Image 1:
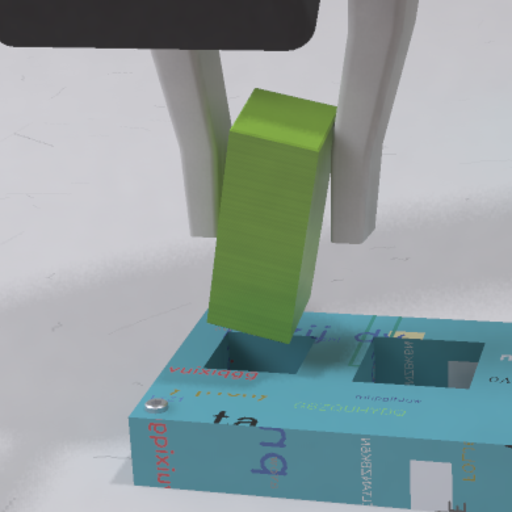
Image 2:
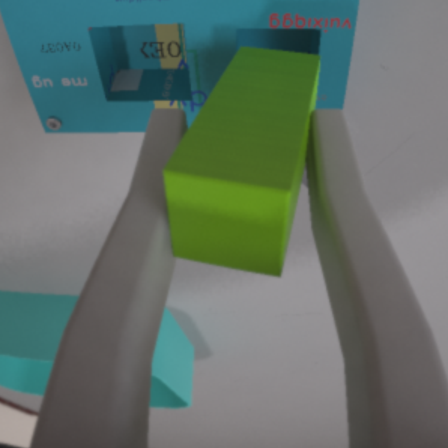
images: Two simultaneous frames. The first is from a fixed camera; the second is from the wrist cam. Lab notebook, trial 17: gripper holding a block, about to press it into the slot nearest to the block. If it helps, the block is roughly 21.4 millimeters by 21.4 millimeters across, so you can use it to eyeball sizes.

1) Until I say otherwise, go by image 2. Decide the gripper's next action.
Swing the block's rear end 11 degrees right and 14 degrees away from the camera, pivoting on its tip. Move the block 1 mm away from the camera. Then slide it straight in.
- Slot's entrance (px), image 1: [260, 352]
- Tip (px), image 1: [259, 310]
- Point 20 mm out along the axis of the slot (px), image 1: [257, 279]
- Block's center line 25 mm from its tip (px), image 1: [270, 229]
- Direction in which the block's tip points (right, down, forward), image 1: [-0.07, 0.79, 0.61]
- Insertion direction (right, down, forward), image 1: [0.07, 0.92, 0.38]
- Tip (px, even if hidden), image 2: [278, 85]
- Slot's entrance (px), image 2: [277, 63]
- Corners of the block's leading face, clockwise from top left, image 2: [243, 47], [319, 56], [311, 122], [241, 112]
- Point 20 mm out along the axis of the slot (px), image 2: [281, 108]
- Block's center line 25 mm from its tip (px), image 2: [260, 133]
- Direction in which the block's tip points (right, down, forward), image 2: [0.20, -0.51, 0.84]
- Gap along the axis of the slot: 12 mm
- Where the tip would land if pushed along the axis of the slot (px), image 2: [276, 60]
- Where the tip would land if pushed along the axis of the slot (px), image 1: [261, 353]
